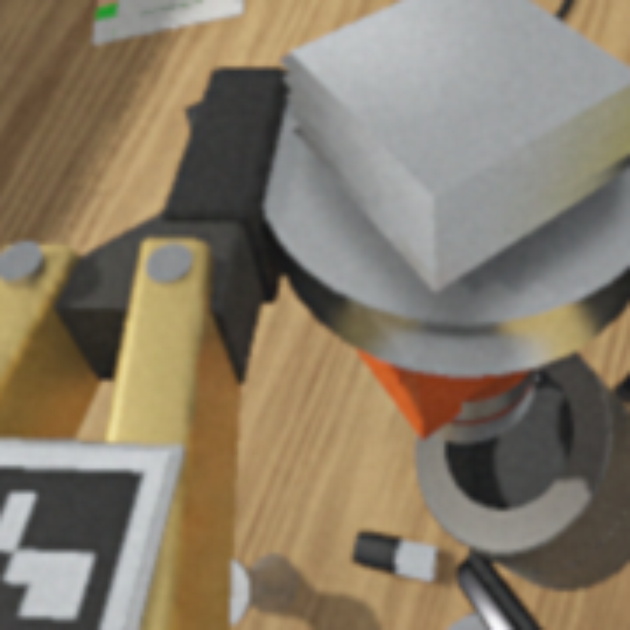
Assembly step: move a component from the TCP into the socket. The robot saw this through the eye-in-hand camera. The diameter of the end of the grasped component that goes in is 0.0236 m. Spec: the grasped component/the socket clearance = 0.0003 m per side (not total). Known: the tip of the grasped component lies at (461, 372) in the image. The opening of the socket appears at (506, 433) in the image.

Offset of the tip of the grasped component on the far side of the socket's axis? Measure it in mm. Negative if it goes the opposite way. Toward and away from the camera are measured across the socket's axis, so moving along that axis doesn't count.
+2.6
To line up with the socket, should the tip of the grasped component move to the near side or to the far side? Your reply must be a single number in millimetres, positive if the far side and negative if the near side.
-2.6
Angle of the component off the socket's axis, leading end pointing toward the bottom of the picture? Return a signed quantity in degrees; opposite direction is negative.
+21.8
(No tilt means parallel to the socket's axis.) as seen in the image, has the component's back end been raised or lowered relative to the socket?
it's been raised.
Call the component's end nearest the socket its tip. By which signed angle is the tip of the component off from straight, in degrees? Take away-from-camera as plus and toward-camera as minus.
+18.6°
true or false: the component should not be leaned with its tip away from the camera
true
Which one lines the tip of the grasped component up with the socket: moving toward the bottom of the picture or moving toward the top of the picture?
down
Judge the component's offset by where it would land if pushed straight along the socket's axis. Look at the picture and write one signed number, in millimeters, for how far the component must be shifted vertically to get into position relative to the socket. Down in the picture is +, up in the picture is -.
+2.8 mm
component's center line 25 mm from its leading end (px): (461, 281)
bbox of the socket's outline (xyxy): [443, 363, 573, 509]
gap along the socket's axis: 16.0 mm
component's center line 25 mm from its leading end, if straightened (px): (377, 301)
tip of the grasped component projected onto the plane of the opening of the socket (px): (505, 410)
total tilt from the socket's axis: 28.4°
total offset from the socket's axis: 3.8 mm
